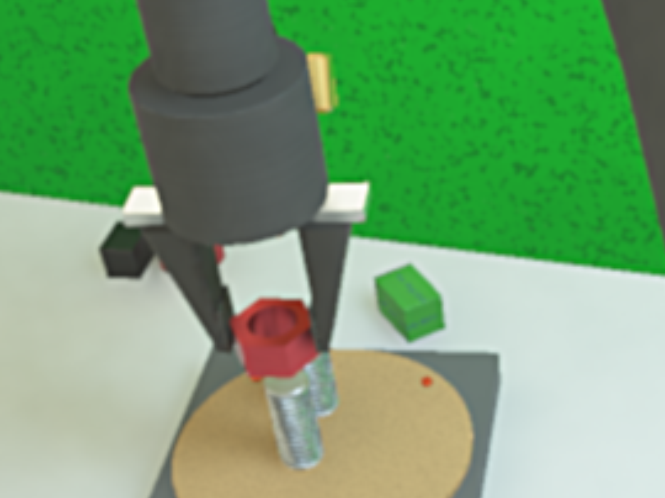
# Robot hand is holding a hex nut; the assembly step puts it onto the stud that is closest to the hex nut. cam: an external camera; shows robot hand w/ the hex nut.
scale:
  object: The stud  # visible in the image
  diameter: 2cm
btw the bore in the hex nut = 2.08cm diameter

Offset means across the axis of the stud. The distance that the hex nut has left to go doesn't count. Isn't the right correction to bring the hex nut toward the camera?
No
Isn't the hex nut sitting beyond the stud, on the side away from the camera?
No
